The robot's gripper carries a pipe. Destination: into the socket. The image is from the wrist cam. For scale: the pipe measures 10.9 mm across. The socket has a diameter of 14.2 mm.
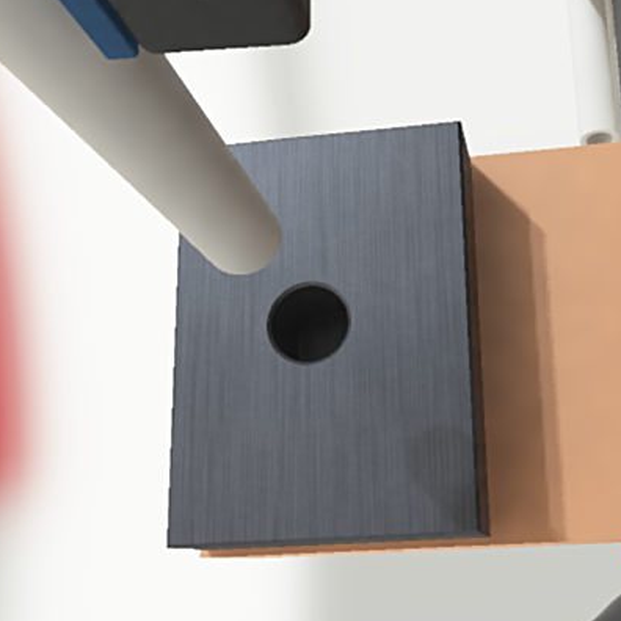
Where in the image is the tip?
(242, 236)
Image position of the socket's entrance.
(308, 322)
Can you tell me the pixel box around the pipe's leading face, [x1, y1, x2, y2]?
[203, 199, 281, 274]
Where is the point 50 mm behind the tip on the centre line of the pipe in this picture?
(77, 44)
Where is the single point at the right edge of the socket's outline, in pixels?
(347, 321)
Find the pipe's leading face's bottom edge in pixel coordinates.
(240, 274)
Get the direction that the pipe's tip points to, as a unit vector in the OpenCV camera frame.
[0.04, 0.20, 0.98]
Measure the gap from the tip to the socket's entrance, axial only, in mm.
35.5 mm
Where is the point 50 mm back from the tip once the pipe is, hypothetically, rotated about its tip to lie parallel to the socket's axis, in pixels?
(28, 21)
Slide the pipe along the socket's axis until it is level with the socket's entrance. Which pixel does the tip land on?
(313, 308)
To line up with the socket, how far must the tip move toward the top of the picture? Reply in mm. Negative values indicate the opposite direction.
-2.6
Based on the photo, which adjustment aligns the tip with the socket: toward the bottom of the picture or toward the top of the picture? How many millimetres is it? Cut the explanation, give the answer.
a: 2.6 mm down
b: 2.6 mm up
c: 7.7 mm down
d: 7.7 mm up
a
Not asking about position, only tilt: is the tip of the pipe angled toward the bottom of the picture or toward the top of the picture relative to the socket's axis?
Up
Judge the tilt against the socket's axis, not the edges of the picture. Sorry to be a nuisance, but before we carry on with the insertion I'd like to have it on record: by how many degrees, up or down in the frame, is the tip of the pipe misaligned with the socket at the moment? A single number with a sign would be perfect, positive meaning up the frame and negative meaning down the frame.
+3°
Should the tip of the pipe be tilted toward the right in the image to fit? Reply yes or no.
yes
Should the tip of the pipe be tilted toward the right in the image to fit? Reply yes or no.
yes
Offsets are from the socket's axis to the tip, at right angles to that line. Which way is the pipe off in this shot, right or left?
It's off to the right.
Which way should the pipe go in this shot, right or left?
It should go left.
